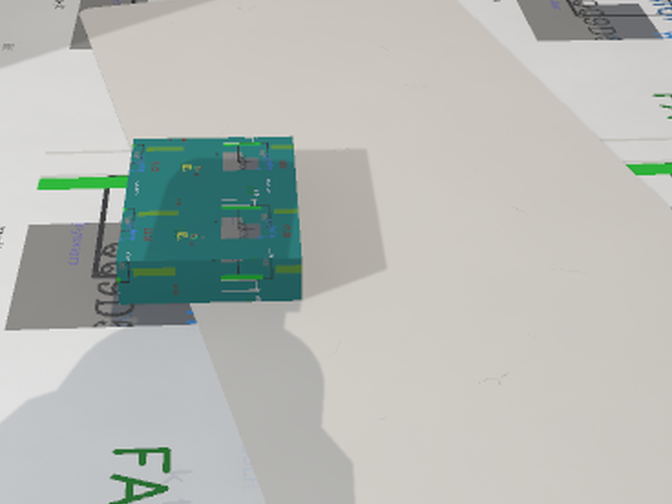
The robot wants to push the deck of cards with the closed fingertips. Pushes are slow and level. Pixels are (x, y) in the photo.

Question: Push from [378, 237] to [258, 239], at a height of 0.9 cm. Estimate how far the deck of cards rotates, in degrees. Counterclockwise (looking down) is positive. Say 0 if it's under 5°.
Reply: -14
